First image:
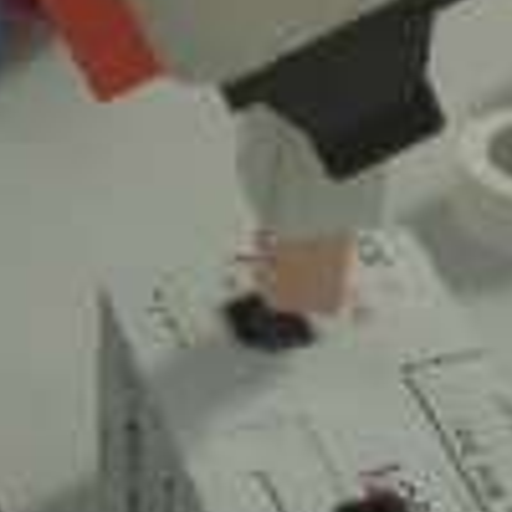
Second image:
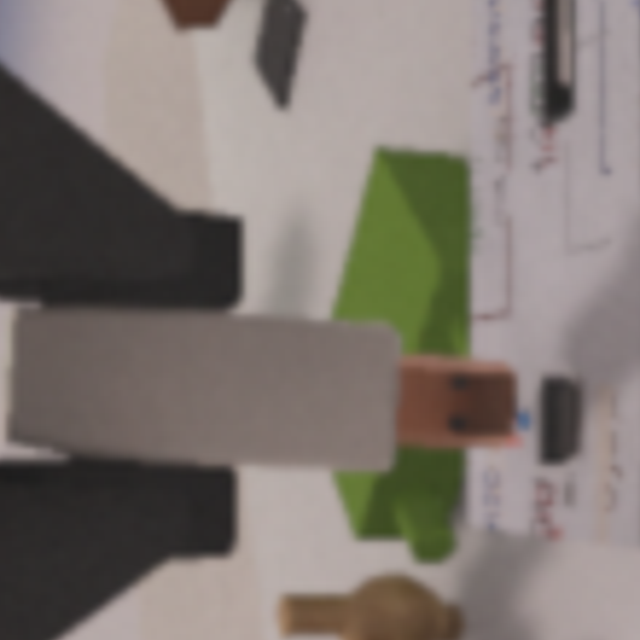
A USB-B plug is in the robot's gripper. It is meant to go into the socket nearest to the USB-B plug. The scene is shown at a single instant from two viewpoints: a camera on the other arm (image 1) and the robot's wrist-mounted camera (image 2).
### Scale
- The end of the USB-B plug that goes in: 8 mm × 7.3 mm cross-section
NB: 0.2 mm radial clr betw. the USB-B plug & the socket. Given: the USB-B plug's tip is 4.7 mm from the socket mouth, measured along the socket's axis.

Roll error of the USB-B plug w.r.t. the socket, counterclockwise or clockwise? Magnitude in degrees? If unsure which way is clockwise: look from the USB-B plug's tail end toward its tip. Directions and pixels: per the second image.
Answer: 2° clockwise
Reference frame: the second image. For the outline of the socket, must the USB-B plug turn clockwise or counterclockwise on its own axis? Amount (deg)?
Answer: 2° counterclockwise
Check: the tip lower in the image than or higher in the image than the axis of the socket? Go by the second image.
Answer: higher
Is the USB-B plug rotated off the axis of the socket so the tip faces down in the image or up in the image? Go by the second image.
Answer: down
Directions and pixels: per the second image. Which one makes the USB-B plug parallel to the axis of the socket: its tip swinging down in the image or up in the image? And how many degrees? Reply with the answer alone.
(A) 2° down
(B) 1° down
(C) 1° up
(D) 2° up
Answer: D
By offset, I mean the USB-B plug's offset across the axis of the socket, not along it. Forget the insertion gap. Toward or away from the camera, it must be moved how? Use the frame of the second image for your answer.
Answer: Toward the camera
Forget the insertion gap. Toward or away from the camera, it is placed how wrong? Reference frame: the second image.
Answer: Too far away from the camera
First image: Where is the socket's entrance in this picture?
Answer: (267, 320)
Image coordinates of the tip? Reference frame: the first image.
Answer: (294, 288)
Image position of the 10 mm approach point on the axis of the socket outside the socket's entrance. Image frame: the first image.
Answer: (272, 244)
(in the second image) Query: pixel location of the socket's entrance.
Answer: (559, 420)
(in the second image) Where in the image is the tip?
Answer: (501, 405)
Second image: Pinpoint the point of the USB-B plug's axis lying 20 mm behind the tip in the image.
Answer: (287, 392)
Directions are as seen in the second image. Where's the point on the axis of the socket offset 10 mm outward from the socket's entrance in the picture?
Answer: (458, 418)
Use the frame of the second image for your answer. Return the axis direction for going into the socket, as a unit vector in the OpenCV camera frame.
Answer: [0.94, 0.04, 0.33]
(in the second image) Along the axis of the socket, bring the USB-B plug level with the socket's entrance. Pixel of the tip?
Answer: (547, 406)
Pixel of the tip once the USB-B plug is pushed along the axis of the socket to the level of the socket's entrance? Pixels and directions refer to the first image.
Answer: (291, 324)
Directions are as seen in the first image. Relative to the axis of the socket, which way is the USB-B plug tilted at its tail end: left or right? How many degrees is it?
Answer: 2° right
